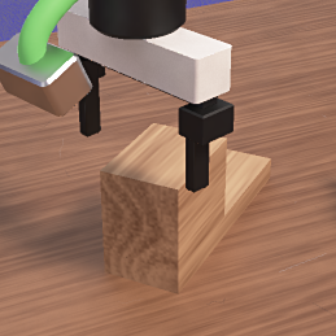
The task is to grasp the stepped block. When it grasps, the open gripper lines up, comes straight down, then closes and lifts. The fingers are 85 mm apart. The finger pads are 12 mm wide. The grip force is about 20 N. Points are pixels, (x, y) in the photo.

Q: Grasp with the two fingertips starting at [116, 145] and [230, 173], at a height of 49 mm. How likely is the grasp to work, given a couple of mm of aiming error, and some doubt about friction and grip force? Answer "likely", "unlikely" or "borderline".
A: likely
